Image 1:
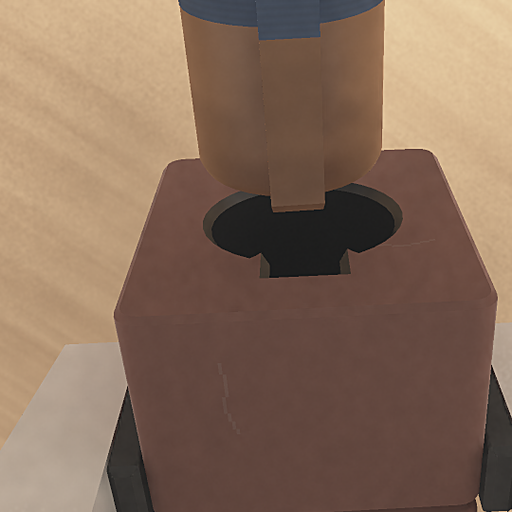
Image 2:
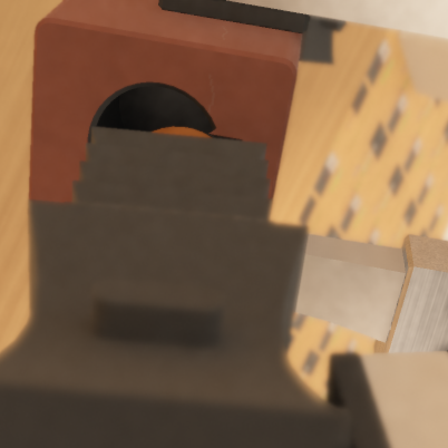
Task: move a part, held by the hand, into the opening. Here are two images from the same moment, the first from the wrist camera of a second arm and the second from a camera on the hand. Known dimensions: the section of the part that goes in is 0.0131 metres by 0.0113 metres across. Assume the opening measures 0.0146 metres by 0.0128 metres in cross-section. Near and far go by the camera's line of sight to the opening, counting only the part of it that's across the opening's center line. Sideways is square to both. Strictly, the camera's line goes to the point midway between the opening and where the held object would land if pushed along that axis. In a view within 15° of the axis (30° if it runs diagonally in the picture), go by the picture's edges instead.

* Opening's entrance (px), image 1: [302, 216]
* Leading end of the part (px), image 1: [291, 155]
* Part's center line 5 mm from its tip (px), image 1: [286, 75]
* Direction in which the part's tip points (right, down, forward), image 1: [0.02, 0.78, 0.62]
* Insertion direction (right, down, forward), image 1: [0.03, 0.84, 0.55]
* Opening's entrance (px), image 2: [153, 151]
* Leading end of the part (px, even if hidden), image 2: [178, 181]
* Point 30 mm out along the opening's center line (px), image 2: [92, 283]
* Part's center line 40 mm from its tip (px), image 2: [151, 420]
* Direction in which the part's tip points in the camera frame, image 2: [0.03, -0.57, 0.82]
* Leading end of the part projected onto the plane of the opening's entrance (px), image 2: [185, 161]
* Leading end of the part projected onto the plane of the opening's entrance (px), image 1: [295, 238]
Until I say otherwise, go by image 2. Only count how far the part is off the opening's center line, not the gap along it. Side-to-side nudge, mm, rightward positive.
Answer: -3.4 mm
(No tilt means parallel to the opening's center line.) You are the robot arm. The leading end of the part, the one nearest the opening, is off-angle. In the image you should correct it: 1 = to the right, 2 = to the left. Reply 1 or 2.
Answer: 1
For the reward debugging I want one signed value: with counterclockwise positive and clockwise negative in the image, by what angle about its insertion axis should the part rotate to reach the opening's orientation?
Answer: -2.7°
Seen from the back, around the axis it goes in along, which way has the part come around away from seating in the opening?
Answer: Counterclockwise
